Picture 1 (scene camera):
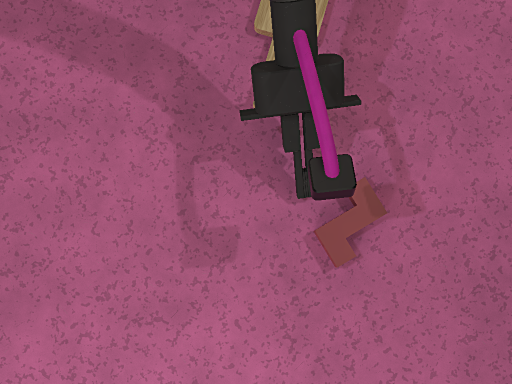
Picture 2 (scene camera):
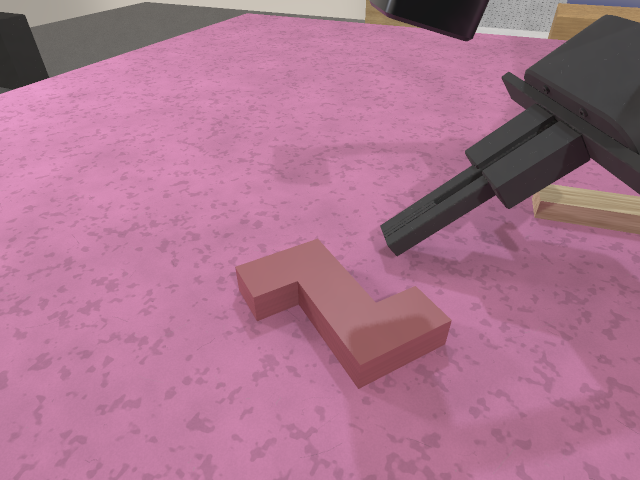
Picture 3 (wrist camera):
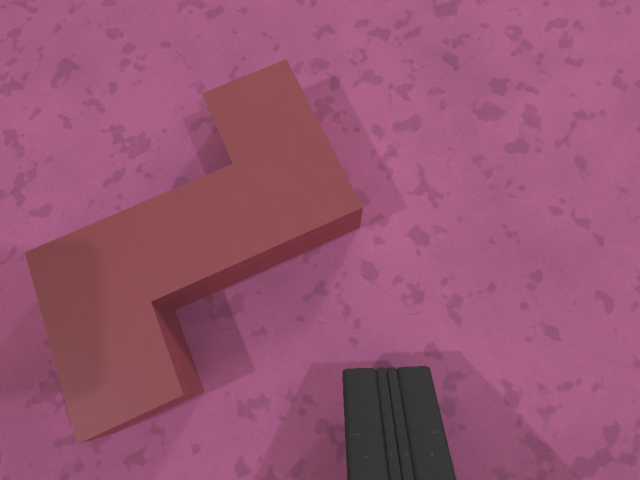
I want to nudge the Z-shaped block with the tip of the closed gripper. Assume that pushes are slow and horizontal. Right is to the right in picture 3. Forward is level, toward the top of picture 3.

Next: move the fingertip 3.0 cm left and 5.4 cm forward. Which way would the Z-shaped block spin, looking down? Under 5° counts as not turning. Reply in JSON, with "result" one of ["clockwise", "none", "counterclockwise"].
{"result": "counterclockwise"}
